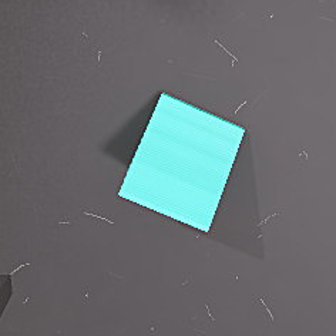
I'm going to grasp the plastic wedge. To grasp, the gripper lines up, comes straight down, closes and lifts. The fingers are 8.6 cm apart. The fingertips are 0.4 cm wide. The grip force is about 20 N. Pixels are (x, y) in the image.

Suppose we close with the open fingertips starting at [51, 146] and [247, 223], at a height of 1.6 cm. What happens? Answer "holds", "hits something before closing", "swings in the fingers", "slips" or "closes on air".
holds
